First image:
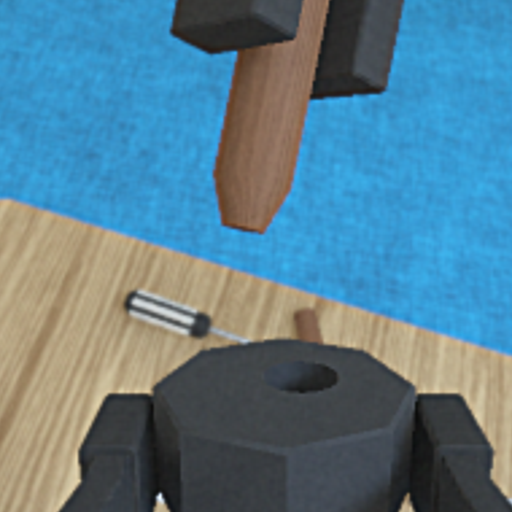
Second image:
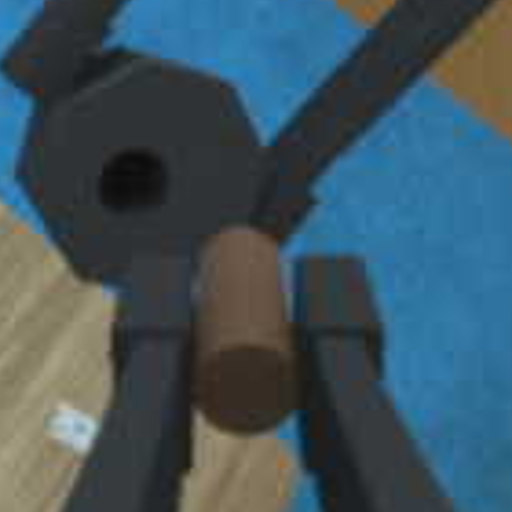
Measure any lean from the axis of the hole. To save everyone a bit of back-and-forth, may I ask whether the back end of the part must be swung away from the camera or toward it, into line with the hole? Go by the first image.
Toward
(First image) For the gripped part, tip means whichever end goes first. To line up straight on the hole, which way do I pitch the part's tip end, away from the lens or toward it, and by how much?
Away from the lens, 18.8°
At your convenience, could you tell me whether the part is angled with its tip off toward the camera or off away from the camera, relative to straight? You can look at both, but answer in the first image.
Toward
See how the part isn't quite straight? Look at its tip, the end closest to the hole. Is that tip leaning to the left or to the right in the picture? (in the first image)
Left
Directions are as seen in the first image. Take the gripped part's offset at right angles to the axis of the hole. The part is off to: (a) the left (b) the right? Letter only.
a
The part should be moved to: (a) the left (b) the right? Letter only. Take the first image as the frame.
b
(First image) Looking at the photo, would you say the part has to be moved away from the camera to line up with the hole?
Yes
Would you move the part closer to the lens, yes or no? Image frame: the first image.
No
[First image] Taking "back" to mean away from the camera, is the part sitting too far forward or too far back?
too far forward
